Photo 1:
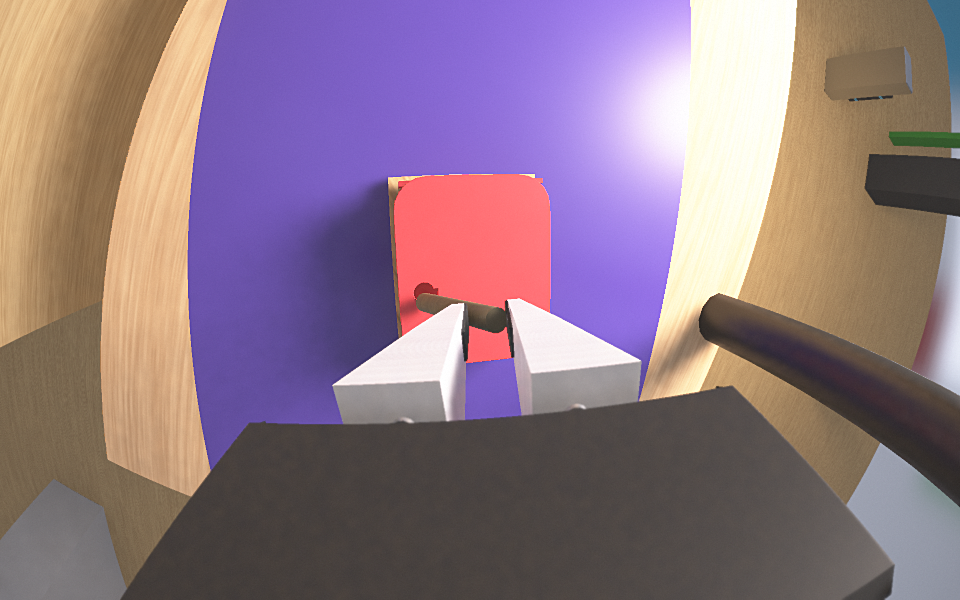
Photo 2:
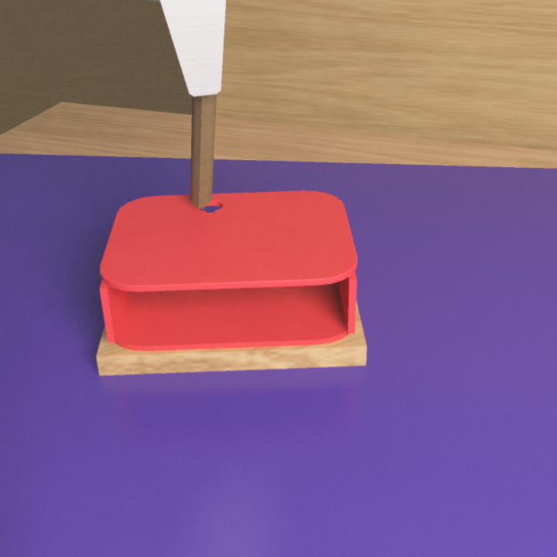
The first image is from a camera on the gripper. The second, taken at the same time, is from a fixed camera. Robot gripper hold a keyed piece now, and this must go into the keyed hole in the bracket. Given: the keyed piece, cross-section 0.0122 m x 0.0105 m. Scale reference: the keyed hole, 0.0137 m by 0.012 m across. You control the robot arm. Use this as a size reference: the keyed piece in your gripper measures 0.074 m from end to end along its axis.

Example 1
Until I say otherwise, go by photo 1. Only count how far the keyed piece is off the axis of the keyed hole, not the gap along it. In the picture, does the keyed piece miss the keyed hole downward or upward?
It misses downward in the picture.

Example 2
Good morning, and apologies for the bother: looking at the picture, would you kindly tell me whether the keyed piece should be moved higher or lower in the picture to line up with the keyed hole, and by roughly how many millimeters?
Higher, by 4.3 mm

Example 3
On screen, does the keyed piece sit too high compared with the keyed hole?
No

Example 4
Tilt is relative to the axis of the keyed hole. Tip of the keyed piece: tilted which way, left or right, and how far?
18.1° to the left

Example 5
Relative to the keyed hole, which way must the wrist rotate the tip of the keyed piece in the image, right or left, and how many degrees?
Right, 18.1 degrees

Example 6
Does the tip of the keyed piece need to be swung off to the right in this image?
Yes.

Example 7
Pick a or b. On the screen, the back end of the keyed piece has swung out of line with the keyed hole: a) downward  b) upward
b

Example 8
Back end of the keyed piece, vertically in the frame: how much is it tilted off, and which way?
6.5°, up

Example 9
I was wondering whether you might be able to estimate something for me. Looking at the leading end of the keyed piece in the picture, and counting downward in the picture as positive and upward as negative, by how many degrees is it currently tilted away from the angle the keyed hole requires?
+6.5°
